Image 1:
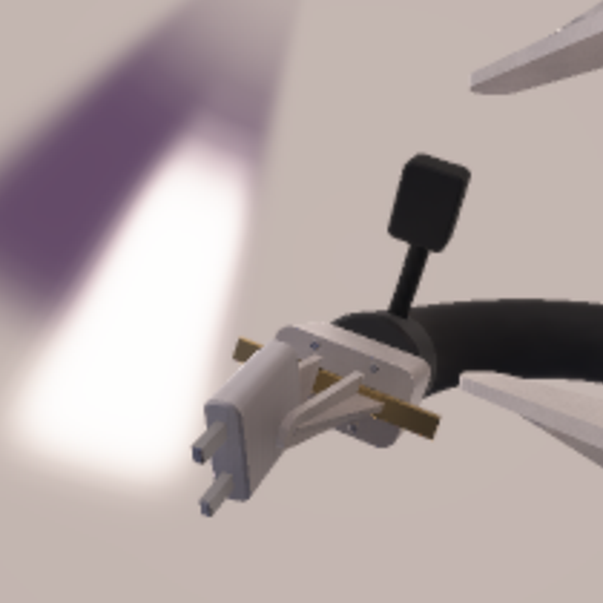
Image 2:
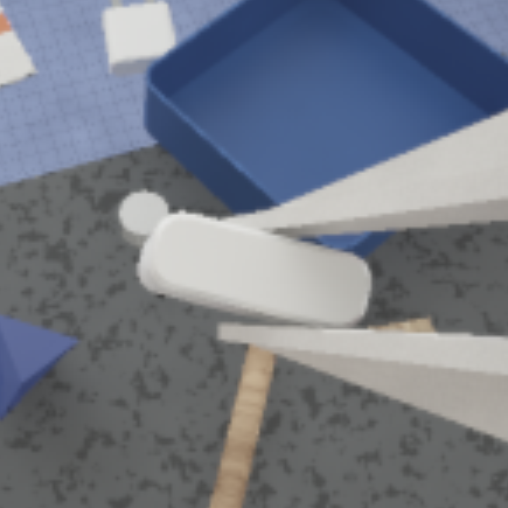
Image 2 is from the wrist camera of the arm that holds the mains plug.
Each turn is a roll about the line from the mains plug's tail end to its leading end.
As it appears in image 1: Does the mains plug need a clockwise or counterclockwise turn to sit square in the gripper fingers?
Clockwise
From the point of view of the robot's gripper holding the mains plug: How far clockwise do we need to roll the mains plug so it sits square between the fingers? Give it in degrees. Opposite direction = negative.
-12.3
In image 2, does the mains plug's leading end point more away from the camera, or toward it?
Away
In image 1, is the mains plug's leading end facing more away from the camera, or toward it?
Toward
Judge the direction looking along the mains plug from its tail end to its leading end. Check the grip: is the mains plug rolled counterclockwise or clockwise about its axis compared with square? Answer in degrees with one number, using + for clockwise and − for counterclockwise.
12.3
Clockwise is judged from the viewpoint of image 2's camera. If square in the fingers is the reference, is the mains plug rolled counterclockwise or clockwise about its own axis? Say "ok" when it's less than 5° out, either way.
Clockwise
